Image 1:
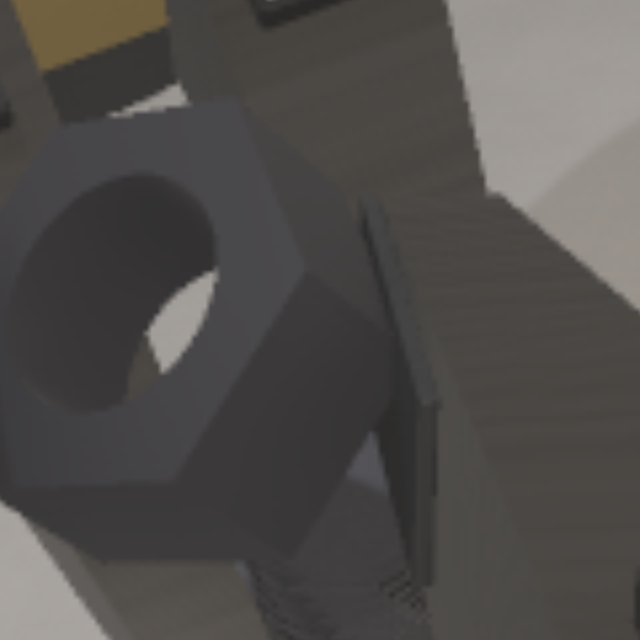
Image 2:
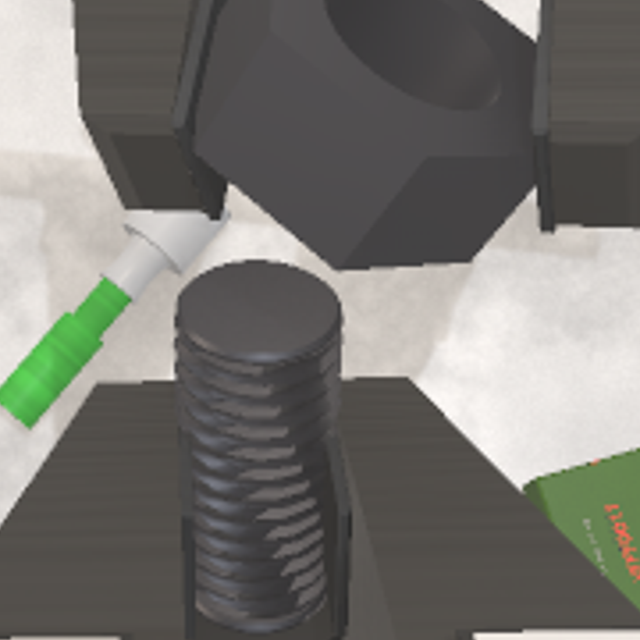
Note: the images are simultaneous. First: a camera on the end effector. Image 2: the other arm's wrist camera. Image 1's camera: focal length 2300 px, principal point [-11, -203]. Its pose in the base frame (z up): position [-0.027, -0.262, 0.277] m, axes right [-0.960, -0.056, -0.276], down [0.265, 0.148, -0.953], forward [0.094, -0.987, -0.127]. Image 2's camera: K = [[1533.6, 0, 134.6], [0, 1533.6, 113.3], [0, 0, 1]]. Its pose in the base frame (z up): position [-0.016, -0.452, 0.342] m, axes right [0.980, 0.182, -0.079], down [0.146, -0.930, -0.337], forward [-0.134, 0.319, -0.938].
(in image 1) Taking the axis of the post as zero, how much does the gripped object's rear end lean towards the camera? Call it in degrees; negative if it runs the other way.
-3
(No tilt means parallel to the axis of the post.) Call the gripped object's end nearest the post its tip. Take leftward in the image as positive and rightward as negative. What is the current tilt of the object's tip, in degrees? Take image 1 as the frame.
-28°
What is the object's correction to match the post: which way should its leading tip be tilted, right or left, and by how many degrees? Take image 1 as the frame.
Left, 28 degrees
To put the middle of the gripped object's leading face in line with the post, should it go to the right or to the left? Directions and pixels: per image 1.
right
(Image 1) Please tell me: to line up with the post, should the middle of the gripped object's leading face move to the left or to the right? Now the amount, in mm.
right, 6.2 mm
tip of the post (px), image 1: [331, 478]
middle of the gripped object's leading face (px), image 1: [225, 374]
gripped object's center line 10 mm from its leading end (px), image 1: [141, 313]
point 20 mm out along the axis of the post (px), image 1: [316, 348]
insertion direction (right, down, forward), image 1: [0.16, 0.65, 0.74]
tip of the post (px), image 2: [258, 304]
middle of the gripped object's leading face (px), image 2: [331, 152]
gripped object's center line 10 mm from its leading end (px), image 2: [390, 69]
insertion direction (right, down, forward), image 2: [0.03, 0.87, 0.49]
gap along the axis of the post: 17.4 mm
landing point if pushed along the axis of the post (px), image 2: [324, 316]
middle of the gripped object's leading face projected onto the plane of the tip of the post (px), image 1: [245, 484]
